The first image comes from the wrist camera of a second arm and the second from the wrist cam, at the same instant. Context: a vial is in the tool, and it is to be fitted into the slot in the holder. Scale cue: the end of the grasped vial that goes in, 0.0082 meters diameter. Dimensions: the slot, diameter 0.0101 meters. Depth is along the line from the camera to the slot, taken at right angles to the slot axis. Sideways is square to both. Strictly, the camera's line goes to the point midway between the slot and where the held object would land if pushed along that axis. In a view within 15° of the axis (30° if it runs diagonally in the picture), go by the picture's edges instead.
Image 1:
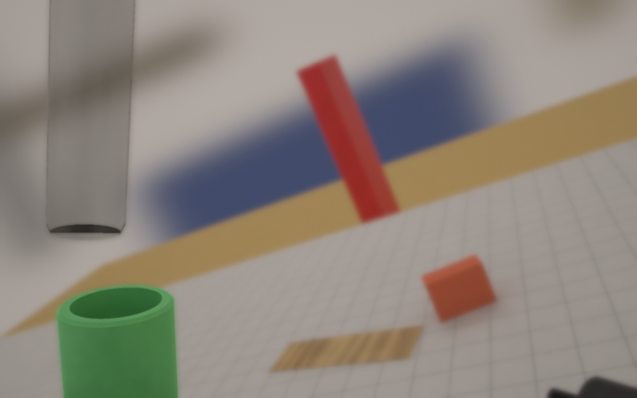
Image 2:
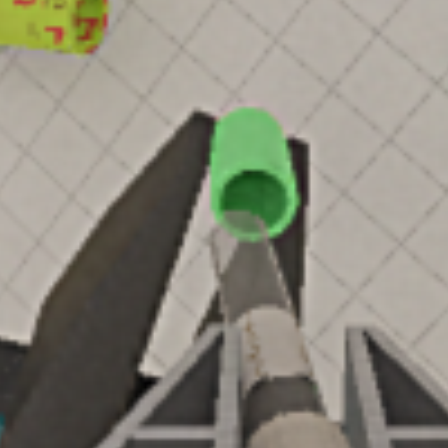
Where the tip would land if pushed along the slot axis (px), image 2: (235, 208)

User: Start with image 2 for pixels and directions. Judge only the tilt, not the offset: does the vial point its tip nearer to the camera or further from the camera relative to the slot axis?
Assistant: Nearer

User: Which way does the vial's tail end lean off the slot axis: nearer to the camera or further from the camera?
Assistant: Further
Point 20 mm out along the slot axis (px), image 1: (106, 127)
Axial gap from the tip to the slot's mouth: 8.7 mm
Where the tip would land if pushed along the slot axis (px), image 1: (91, 307)
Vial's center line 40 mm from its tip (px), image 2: (285, 416)
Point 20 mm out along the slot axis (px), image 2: (260, 264)

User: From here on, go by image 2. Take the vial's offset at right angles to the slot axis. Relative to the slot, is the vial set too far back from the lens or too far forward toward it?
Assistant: Too far back from the lens, 0.9 mm.

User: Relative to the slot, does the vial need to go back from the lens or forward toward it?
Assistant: Forward toward the lens, 0.9 mm.
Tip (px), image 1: (86, 231)

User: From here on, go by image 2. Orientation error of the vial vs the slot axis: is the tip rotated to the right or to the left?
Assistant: Left

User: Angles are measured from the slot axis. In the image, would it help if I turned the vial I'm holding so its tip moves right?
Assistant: Yes

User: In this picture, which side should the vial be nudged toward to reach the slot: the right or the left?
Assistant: It should be nudged toward the right.

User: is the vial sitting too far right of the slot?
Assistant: no
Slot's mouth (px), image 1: (117, 301)
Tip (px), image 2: (237, 234)
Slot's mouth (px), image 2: (253, 201)

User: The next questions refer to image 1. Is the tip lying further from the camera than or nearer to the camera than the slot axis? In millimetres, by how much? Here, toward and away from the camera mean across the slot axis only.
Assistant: Nearer, 0.9 mm

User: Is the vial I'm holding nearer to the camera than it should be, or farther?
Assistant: It's nearer than it should be.
